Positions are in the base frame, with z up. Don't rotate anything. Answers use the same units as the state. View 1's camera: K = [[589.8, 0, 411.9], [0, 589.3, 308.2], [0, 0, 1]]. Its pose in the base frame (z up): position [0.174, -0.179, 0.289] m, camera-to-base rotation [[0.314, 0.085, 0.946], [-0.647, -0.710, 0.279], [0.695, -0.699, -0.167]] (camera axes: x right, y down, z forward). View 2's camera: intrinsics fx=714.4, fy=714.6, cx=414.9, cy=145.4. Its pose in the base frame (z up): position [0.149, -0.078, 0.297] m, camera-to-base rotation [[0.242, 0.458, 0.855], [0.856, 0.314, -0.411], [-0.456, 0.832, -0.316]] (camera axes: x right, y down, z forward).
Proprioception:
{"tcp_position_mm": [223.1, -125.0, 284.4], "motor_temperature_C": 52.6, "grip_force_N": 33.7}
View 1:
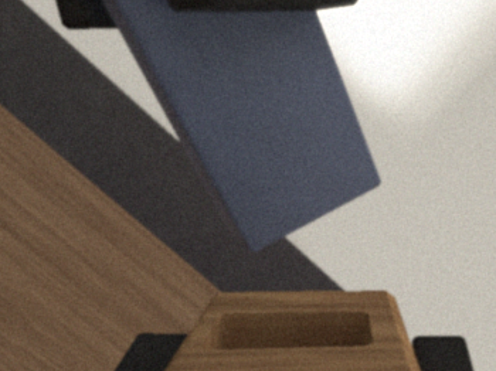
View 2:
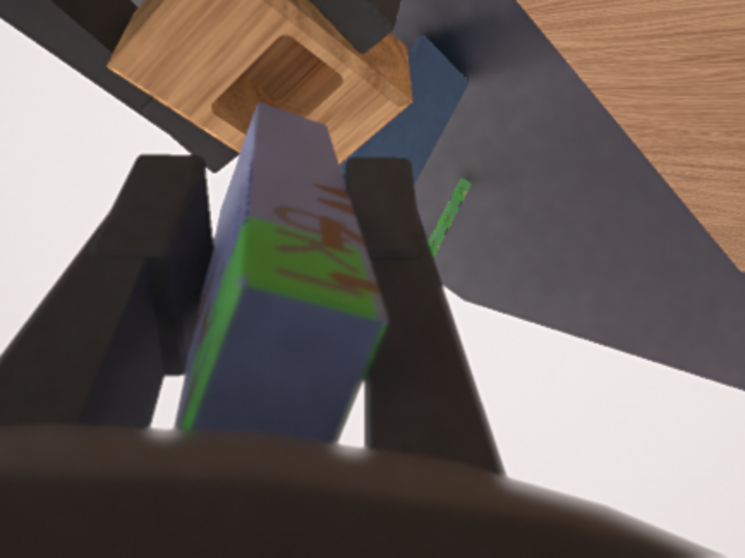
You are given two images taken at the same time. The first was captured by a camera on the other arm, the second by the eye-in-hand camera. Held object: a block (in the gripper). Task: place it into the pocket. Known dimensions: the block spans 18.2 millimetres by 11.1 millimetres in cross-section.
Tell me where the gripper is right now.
[223.1, -125.0, 284.4]
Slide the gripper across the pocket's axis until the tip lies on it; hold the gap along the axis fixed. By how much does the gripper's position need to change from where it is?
[-3.2, -0.4, -1.3]
